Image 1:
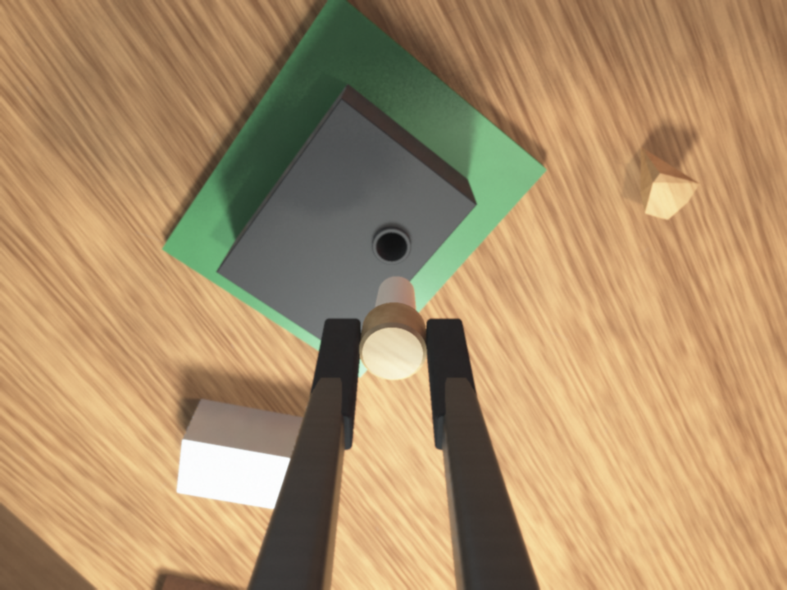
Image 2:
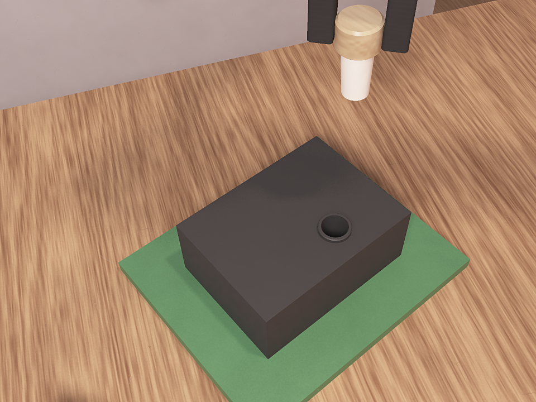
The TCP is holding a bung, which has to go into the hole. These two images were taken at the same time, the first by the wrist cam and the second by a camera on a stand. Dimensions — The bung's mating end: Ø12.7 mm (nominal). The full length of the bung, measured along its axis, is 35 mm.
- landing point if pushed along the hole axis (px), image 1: (395, 215)
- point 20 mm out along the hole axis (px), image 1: (391, 265)
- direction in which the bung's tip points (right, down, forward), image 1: [0.03, -0.46, 0.89]
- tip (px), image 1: (396, 292)
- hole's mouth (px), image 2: (334, 226)
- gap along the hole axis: 0.074 m
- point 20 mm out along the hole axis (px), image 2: (337, 200)
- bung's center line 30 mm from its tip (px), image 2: (359, 30)
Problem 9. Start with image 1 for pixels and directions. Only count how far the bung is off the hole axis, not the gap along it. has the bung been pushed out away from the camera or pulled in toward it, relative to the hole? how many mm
pulled in toward the camera, 14 mm
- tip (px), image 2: (355, 91)
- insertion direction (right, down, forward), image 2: [0.02, 0.62, 0.78]
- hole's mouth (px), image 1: (391, 247)
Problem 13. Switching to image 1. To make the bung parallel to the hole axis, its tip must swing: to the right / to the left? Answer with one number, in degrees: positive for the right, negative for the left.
-2
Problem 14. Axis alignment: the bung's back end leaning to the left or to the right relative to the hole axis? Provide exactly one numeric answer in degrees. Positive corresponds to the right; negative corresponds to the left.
-2
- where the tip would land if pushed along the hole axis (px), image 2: (342, 204)
